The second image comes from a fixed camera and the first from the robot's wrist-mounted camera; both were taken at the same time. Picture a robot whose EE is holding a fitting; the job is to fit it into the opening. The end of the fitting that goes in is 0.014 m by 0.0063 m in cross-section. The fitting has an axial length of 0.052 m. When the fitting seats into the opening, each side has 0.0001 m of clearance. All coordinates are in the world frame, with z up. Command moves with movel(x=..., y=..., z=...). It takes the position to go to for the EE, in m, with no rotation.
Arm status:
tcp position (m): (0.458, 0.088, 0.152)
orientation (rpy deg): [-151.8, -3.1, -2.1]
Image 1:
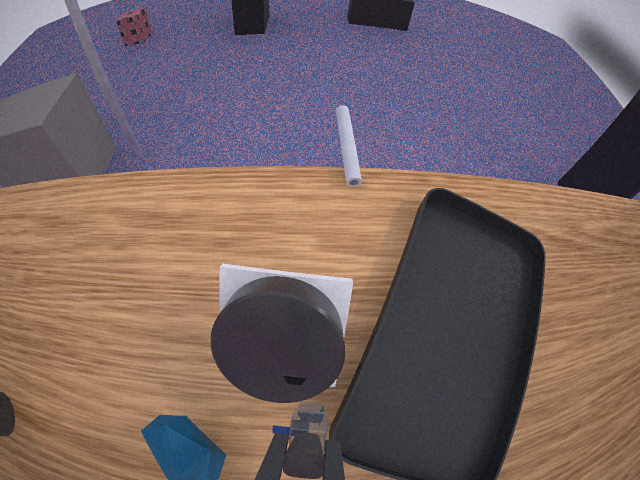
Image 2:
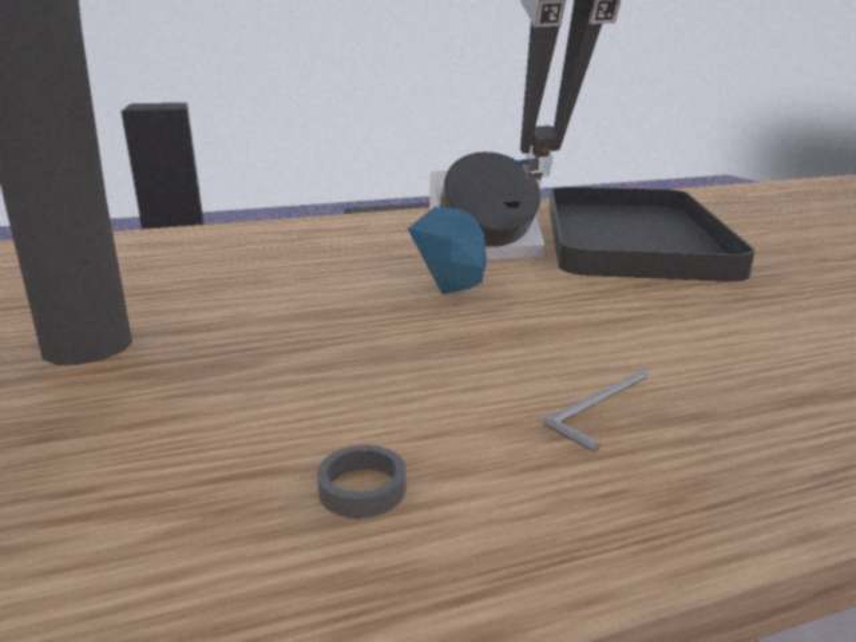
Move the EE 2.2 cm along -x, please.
movel(x=0.436, y=0.088, z=0.152)
